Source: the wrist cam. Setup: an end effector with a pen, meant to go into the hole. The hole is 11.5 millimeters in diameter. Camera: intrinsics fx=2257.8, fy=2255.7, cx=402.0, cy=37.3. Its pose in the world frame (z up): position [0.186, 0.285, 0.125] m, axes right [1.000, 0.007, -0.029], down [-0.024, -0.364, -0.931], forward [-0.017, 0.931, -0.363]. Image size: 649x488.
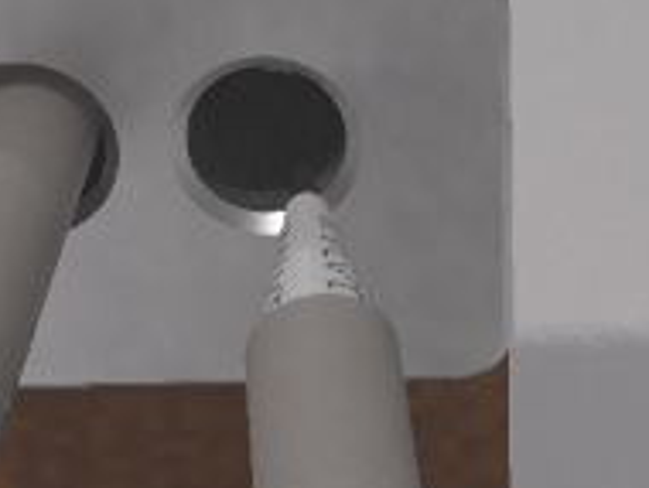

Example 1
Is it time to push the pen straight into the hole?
Not yet. Tilt the pen's rear end 8° left and 12° towards the camera, pivoting on its leading end. Move the pen 2.7 mm left. Then push it straight in.
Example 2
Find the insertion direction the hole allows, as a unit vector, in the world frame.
[0.00, 1.00, 0.00]
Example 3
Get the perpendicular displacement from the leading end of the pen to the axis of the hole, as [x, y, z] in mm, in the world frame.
[-2.8, 0.0, -0.1]
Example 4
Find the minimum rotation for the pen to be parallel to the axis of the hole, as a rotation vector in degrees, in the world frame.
[-13, 0, -6]
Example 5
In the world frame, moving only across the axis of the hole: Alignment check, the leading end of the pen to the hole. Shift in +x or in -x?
-x
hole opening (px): (265, 146)
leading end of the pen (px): (301, 167)
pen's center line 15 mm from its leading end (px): (317, 309)
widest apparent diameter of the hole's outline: 163 px
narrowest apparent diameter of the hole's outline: 147 px
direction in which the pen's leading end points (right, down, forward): [-0.10, -0.56, 0.82]
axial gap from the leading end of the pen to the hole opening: 3.9 mm
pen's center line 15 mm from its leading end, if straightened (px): (290, 266)
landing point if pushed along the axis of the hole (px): (304, 144)
